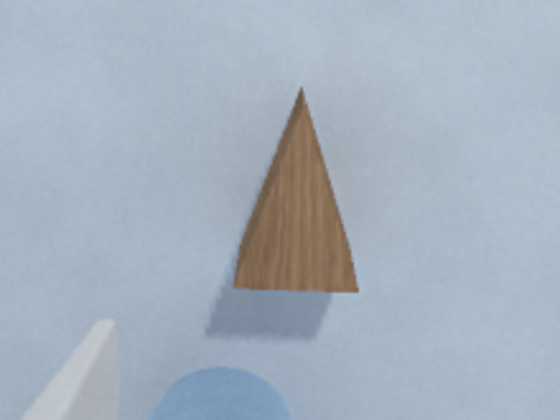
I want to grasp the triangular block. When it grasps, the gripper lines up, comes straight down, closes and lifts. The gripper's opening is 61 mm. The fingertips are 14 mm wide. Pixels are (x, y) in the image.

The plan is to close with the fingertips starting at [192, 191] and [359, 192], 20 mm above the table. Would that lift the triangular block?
Yes
